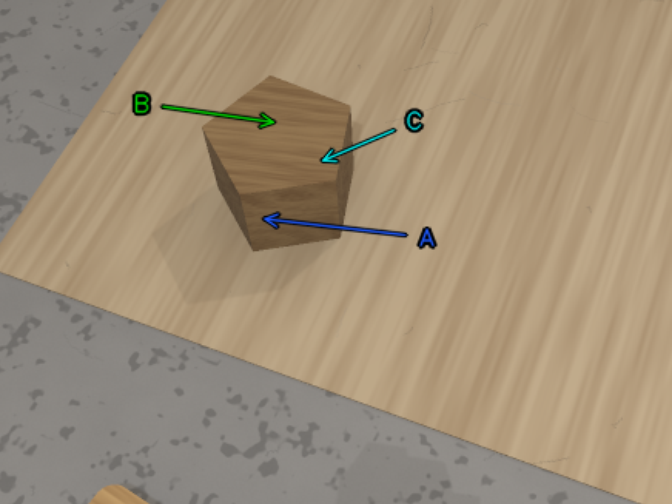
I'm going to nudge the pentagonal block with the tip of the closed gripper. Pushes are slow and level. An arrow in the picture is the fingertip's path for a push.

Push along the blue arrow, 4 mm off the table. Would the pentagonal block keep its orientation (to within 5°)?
No
